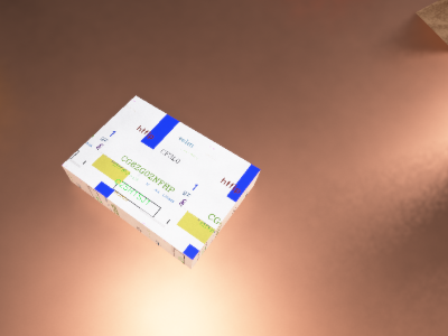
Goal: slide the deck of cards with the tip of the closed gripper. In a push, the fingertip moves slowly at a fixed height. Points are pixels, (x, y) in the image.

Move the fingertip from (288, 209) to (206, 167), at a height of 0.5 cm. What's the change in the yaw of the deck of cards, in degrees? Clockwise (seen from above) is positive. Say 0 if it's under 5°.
-21

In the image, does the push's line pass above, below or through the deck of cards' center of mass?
Above it

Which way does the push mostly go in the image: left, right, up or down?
left
